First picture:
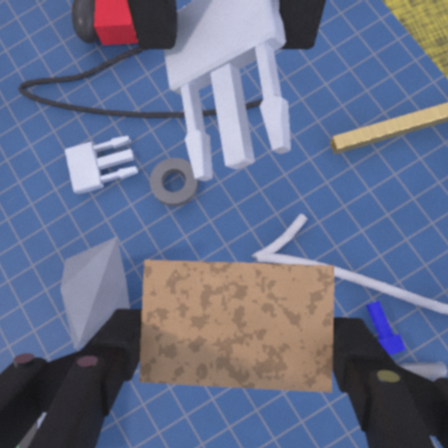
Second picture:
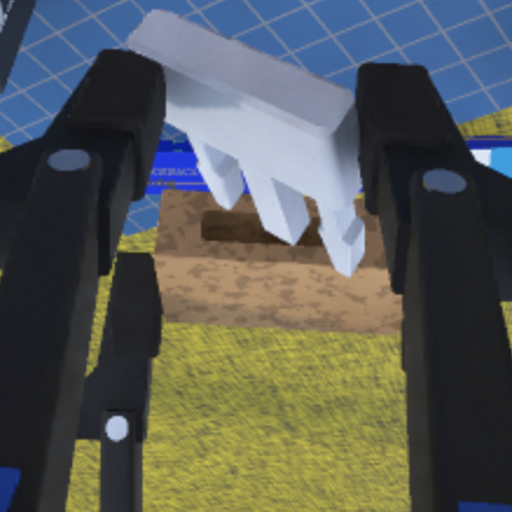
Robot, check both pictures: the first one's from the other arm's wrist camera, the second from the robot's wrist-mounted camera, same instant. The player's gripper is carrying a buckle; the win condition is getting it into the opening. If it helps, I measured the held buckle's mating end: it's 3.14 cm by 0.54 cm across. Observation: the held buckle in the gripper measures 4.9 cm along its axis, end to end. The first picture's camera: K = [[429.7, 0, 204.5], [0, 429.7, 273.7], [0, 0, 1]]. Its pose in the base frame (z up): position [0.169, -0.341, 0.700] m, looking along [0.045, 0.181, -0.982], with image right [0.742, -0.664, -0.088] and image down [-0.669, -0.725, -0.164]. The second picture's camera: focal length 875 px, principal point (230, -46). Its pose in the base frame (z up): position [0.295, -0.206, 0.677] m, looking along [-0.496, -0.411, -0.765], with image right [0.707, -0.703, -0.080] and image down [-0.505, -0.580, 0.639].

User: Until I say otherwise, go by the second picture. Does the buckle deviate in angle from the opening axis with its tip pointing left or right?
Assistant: right
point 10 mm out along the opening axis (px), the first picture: (234, 231)

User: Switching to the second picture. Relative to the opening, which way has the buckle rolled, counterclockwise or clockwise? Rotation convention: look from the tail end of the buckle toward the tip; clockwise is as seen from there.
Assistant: clockwise

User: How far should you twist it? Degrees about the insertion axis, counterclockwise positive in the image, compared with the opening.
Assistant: +31
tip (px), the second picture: (287, 226)
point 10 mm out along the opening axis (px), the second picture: (280, 206)

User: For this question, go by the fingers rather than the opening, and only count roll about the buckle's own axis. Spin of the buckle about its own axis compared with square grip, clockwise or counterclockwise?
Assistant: clockwise
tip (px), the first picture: (240, 165)
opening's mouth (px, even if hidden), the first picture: (233, 264)
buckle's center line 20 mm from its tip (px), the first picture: (228, 95)
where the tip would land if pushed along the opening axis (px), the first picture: (237, 261)
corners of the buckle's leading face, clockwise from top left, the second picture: (232, 180), (365, 251), (349, 278), (216, 203)
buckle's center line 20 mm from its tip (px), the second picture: (268, 168)
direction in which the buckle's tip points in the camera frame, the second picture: [0.21, 0.68, 0.70]
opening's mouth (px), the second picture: (279, 229)
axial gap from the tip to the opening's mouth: 26 mm
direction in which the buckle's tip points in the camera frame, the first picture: [0.15, 0.99, -0.06]

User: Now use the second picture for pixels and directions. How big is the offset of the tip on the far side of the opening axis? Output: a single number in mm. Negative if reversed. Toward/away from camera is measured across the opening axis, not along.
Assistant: -12
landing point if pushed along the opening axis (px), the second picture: (283, 287)

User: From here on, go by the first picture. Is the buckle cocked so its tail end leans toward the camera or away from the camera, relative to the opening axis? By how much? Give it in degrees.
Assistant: 0 degrees
